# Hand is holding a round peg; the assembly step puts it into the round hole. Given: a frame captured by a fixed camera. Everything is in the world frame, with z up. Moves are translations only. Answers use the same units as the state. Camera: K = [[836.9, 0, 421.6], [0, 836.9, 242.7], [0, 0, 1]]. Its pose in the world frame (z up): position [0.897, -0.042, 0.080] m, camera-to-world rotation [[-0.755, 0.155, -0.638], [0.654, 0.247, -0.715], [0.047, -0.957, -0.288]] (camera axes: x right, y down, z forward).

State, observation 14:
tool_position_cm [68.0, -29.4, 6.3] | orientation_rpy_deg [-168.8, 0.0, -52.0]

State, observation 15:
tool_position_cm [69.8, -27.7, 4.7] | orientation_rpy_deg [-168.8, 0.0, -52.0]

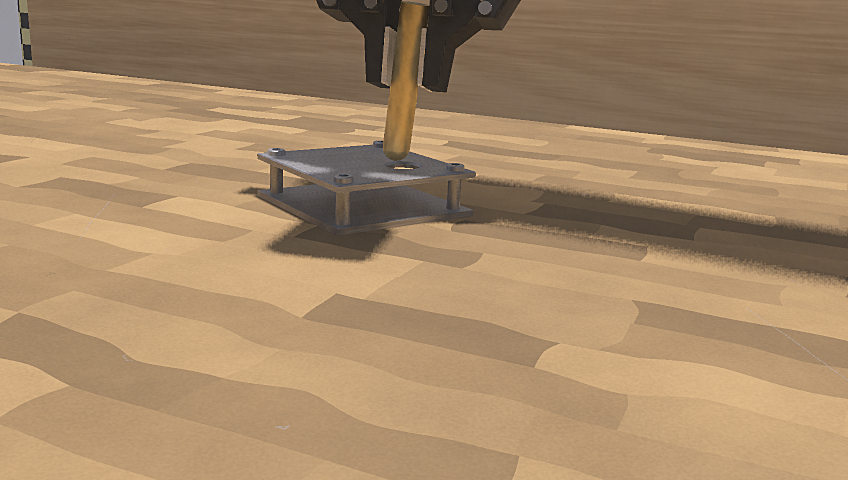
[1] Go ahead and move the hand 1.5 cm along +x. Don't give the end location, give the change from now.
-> [1.5, 0.0, 0.0]
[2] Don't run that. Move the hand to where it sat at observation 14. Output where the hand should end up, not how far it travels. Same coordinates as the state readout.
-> [68.0, -29.4, 6.3]
